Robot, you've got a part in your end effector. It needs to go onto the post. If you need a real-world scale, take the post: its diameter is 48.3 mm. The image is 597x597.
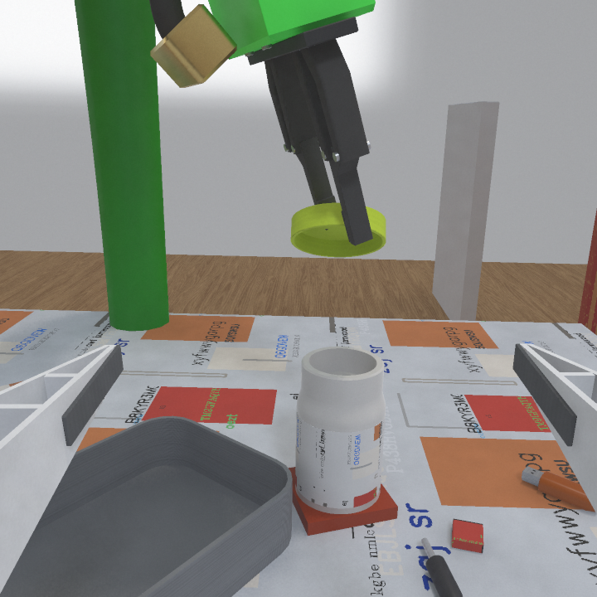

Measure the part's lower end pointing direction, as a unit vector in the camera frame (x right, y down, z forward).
[-0.03, 0.97, -0.25]
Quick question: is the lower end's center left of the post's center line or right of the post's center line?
left
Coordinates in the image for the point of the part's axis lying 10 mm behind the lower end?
[338, 225]
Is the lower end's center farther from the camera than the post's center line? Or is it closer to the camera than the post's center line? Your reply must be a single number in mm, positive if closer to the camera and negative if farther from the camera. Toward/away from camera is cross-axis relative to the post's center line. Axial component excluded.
-5.9
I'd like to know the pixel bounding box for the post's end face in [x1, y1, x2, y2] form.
[303, 346, 382, 377]
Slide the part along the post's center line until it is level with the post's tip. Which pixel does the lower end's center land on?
[333, 356]
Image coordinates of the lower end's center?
[338, 242]
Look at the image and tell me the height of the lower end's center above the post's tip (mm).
69.1
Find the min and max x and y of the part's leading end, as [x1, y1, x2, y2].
[290, 224, 385, 257]
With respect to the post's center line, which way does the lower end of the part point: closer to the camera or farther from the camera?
closer
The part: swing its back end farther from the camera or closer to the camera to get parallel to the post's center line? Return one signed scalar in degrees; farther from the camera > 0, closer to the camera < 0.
-31.7
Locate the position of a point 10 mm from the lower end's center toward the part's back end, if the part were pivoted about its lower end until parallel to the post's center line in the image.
[338, 224]
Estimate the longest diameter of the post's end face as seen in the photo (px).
79
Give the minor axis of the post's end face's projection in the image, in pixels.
31
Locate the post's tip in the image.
[342, 361]
